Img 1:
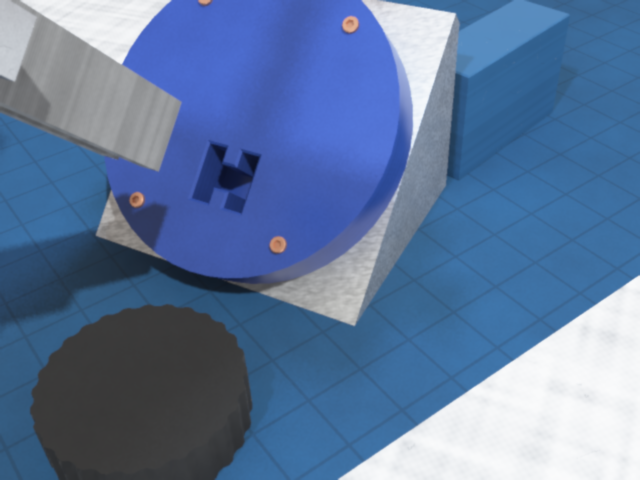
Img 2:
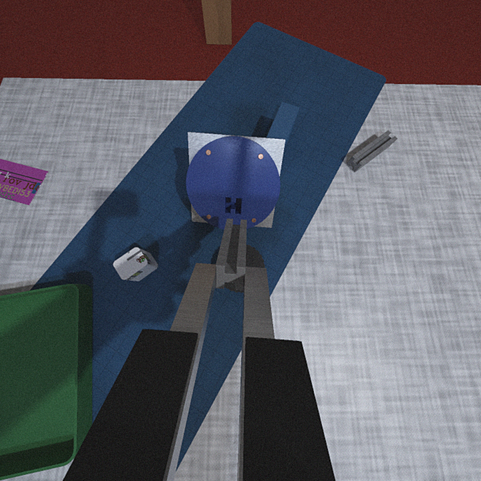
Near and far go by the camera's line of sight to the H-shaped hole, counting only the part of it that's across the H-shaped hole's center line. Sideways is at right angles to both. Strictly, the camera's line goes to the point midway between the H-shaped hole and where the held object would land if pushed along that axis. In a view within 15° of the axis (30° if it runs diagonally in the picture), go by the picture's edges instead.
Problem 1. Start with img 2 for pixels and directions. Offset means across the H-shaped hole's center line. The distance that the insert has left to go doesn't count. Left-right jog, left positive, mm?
7 mm
